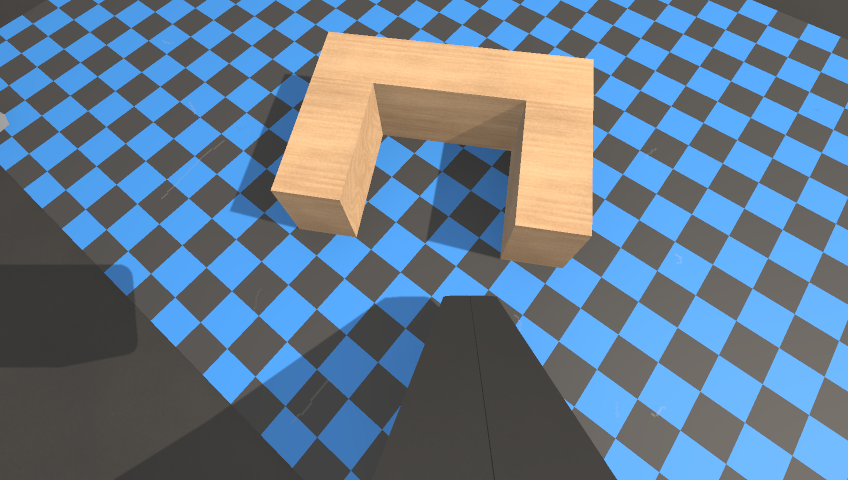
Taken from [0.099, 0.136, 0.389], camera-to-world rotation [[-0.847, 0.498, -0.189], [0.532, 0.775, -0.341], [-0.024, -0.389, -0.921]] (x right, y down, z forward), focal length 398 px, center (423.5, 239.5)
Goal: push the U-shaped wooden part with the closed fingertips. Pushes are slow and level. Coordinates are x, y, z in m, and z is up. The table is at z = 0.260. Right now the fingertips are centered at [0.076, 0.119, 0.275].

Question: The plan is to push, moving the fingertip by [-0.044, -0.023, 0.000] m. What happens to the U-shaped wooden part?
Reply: It slides, and turns counterclockwise by about 20° (seen from above).

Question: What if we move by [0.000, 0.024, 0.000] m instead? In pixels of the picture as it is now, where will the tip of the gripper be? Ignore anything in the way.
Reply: [520, 382]

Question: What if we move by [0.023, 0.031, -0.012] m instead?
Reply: [459, 453]

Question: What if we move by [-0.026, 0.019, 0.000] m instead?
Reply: [580, 314]
